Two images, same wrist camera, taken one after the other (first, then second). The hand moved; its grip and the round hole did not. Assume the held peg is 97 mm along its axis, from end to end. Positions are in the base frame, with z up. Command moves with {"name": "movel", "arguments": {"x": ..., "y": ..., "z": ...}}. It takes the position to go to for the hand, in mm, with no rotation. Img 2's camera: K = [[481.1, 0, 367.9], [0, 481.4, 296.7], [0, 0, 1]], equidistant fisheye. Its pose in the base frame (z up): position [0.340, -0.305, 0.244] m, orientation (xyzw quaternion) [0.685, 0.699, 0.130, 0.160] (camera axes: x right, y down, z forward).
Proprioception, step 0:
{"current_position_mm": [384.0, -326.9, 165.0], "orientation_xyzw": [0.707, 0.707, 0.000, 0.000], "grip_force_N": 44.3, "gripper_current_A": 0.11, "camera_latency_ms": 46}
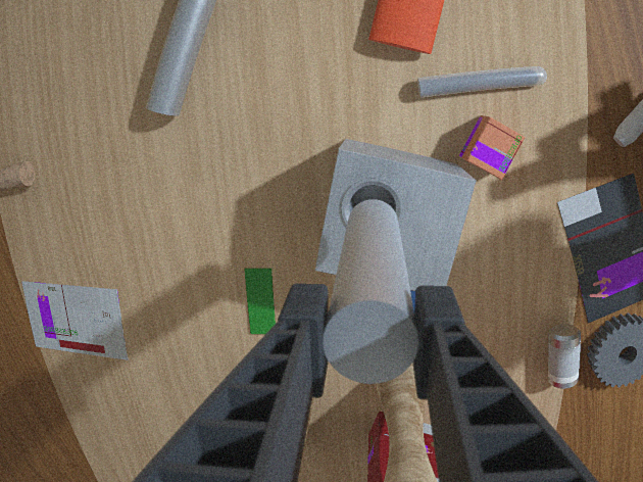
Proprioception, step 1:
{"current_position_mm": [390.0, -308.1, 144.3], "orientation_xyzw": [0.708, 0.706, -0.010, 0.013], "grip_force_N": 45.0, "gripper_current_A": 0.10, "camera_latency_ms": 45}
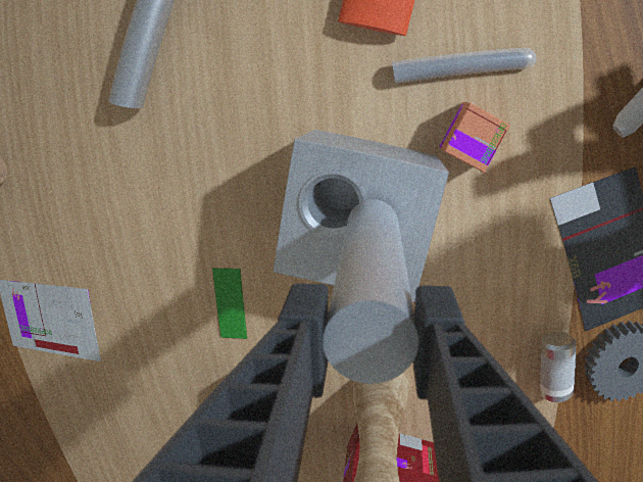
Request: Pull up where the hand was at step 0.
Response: [384.0, -326.9, 165.0]

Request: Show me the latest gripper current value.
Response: 0.10 A

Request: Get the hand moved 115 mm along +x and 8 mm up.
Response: {"name": "movel", "arguments": {"x": 505.0, "y": -308.1, "z": 152.3}}
